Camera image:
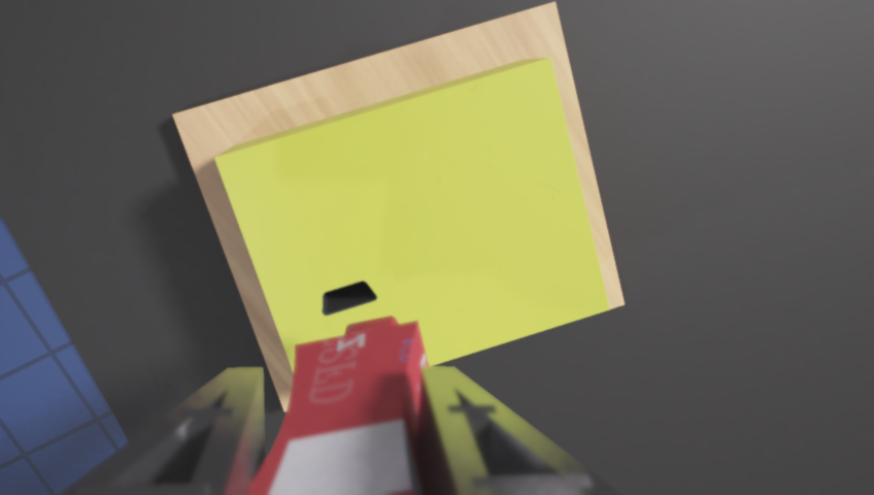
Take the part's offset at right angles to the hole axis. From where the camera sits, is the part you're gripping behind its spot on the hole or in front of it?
In front
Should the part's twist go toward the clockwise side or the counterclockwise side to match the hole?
counterclockwise
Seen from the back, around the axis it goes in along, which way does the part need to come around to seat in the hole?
Counterclockwise
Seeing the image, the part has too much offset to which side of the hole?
The right
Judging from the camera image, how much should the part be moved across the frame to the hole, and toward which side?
4 mm toward the left
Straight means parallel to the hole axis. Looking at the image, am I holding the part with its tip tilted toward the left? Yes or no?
No
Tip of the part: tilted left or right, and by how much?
Right by 6.2°
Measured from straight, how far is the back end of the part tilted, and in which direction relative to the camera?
5.2°, away from the camera
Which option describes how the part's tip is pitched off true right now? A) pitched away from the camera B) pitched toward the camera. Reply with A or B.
B
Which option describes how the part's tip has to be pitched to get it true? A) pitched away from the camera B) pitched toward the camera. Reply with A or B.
A
